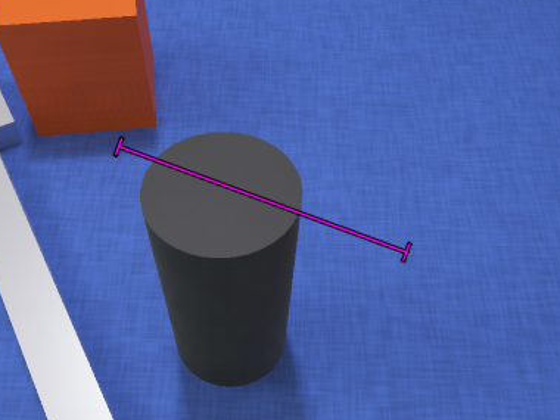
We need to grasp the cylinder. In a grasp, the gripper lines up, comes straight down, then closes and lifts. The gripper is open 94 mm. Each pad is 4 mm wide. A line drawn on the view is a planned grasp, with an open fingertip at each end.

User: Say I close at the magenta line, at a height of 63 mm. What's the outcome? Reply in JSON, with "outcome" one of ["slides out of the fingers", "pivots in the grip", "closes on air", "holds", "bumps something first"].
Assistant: {"outcome": "slides out of the fingers"}
